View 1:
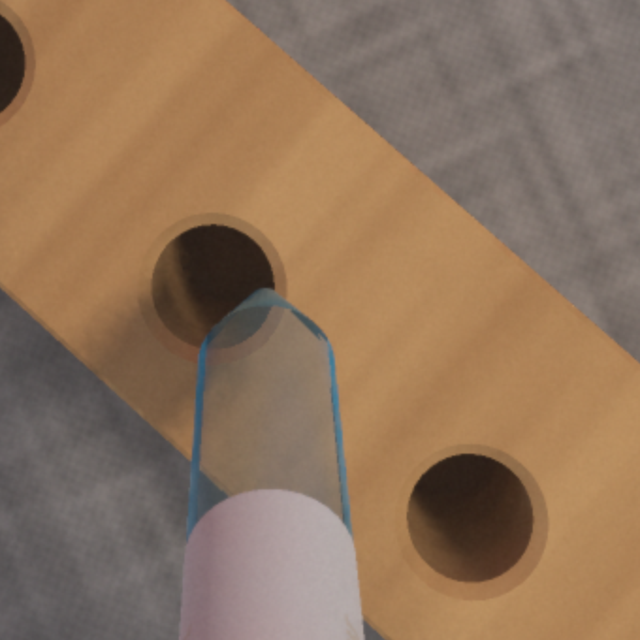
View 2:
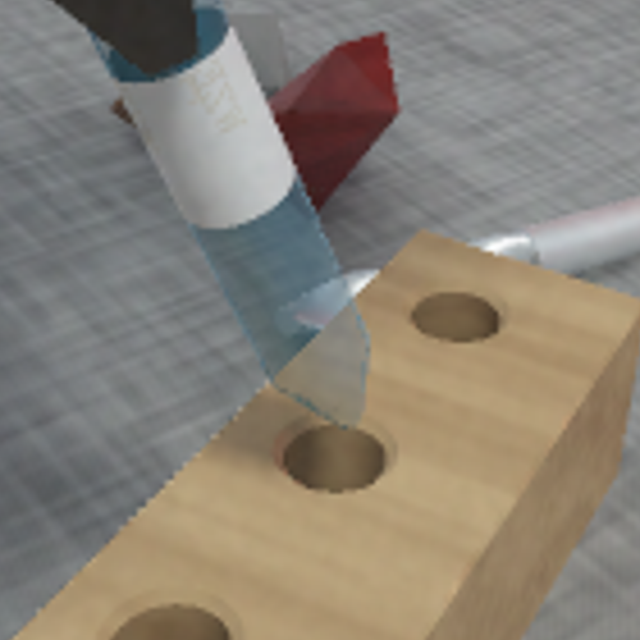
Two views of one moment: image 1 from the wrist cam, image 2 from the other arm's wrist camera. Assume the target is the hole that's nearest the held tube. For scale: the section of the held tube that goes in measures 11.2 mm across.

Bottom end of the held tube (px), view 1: (265, 302)
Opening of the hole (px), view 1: (212, 288)
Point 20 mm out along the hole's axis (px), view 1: (194, 326)
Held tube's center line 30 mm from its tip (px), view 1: (269, 532)
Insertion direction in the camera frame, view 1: [0.04, 0.07, 1.00]
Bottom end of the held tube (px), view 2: (349, 419)
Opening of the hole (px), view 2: (335, 450)
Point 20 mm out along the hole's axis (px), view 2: (340, 305)
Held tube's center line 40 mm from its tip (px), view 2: (209, 128)
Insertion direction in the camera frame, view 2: [-0.09, 0.85, 0.53]
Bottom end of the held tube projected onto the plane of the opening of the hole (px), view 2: (346, 480)
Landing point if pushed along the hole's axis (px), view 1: (268, 287)
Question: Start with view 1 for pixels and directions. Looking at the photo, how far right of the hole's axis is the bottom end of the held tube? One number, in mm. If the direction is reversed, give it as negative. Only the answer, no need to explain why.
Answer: 5.3
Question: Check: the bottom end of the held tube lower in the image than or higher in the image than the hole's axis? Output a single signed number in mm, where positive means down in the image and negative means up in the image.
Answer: -0.2
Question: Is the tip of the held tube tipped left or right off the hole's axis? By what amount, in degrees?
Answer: Left, 2°
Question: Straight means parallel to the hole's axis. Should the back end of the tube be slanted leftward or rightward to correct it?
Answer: It should be slanted leftward.
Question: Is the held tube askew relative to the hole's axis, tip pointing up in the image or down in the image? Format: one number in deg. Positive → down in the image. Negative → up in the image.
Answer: -21
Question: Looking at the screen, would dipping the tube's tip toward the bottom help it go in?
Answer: Yes
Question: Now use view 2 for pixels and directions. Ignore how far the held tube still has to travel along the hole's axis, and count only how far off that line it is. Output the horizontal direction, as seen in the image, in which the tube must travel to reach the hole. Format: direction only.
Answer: left
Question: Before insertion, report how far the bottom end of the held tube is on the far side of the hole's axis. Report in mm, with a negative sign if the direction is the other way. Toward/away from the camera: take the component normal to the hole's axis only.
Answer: -5.1
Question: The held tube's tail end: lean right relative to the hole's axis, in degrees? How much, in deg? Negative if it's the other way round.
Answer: -20
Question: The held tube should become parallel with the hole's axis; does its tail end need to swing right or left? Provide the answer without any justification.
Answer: Right
